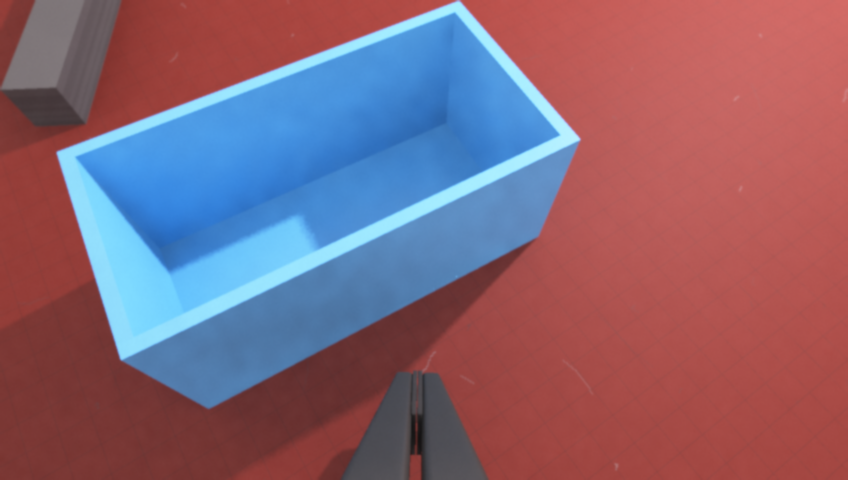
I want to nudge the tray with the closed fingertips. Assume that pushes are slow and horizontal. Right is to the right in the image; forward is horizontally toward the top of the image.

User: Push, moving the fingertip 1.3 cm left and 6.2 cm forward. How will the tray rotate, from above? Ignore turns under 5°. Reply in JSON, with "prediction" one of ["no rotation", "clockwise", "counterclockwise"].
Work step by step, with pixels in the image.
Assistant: The push goes from (417, 389) to (383, 216).
In the image, it goes mostly up.
The center of mass is at (338, 209). Projected to the push's height, it's at (341, 223).
The push's line passes right of the center of mass.
Pushing up, right of the center of mass, turns it counterclockwise.
Answer: {"prediction": "counterclockwise"}

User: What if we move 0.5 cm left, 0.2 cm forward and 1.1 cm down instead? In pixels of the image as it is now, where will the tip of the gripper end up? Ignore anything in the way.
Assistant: (401, 391)
